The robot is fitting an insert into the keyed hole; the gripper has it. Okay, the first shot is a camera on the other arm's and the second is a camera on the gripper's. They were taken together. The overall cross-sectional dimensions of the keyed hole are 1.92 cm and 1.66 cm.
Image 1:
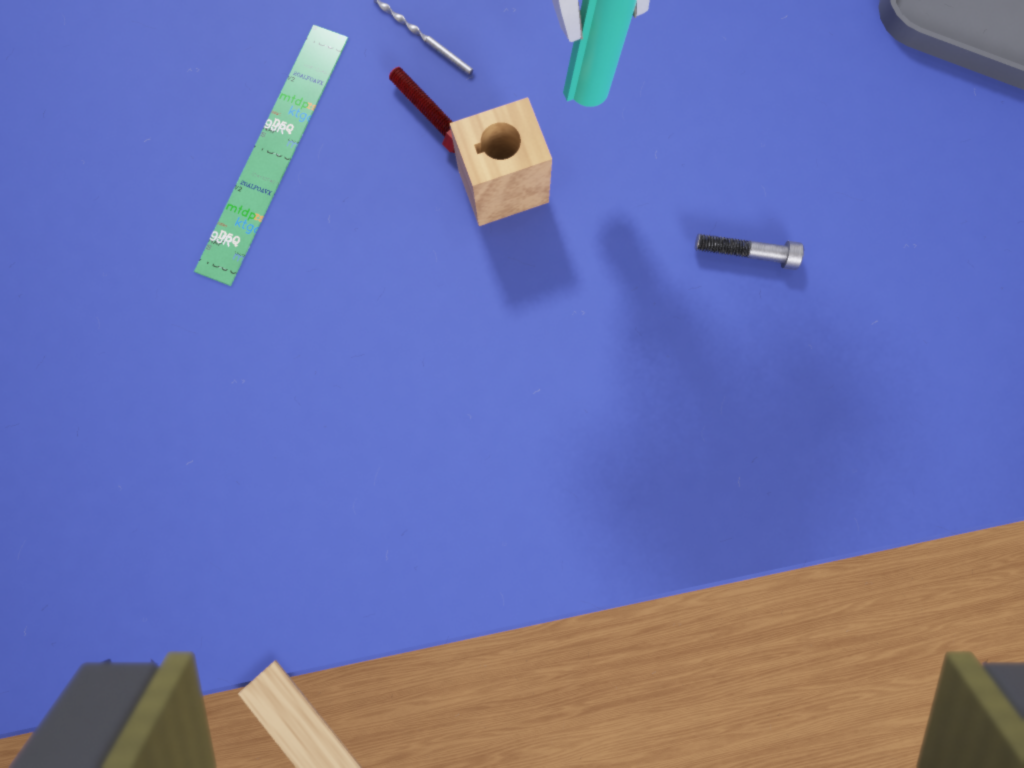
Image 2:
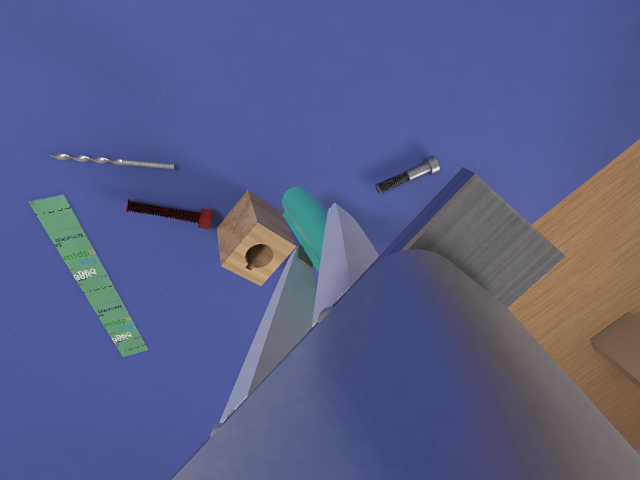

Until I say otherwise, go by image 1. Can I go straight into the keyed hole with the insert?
Not yet. Tilt the insert's back end 4° left and 3° closer to the camera, pivoting on its leading end. Turn it 3° clockwise, as seen from its back end. Shift the insert 34.9 mm left and 22.3 mm closer to the camera. Then push it straight in.
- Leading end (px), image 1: (588, 90)
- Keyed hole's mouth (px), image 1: (500, 141)
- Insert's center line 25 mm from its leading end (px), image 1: (598, 52)
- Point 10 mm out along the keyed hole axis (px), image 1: (499, 129)
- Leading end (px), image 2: (296, 200)
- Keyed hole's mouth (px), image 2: (259, 256)
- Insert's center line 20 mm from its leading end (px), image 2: (307, 213)
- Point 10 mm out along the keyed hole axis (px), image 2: (262, 265)
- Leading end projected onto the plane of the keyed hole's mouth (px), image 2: (294, 197)
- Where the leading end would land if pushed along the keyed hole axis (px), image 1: (587, 94)

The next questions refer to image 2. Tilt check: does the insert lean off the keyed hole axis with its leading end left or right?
Left

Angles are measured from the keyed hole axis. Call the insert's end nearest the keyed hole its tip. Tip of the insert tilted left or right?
Left
